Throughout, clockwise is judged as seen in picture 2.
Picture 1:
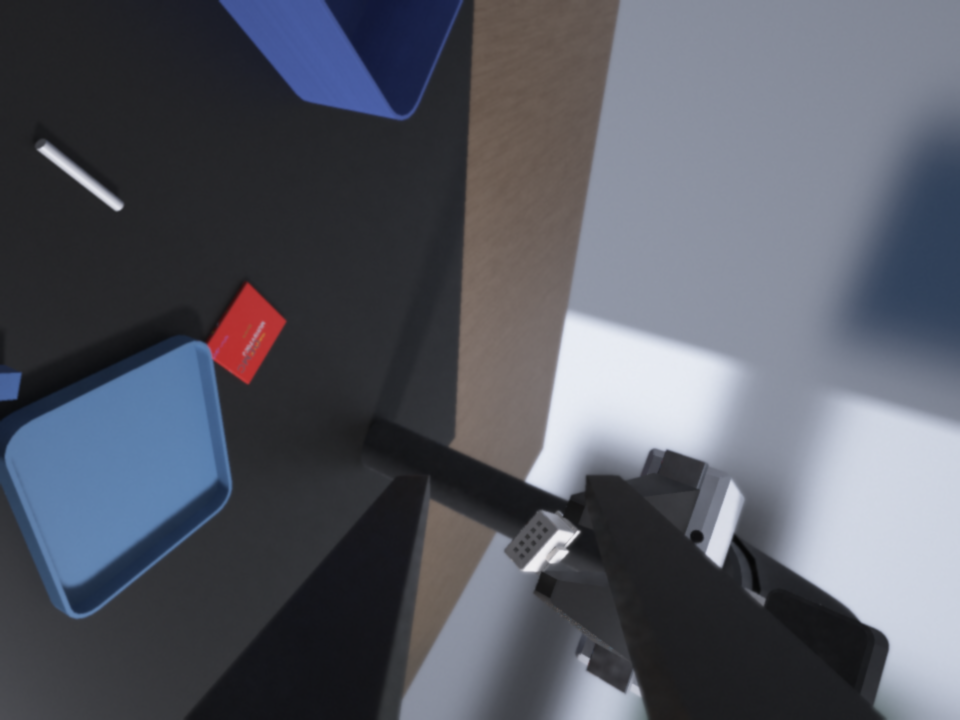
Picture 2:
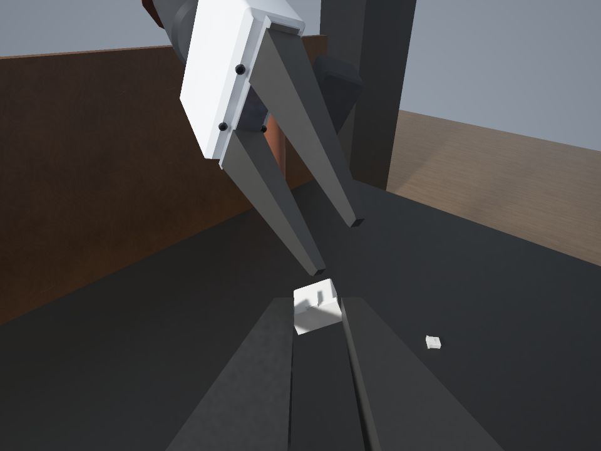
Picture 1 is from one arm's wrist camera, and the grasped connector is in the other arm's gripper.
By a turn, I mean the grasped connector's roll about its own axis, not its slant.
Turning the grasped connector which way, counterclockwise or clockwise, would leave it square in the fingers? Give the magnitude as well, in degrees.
clockwise, 20.8 deg
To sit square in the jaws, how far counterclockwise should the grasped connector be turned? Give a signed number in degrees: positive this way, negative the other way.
-20.8
